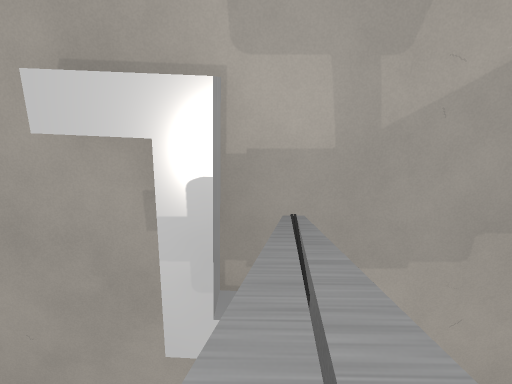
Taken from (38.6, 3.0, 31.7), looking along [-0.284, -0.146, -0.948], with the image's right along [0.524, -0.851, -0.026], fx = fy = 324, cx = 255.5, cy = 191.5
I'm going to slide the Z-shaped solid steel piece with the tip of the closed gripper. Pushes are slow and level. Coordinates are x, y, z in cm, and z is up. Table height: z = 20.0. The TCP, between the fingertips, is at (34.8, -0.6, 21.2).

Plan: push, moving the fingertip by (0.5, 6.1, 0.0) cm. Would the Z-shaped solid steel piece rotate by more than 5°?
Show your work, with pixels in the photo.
The push goes from (292, 235) to (143, 130).
In the photo, it goes mostly left.
The center of mass is at (191, 226).
The push's line passes above the center of mass.
Pushing left, above the center of mass, turns it counterclockwise.
Answer: Yes.
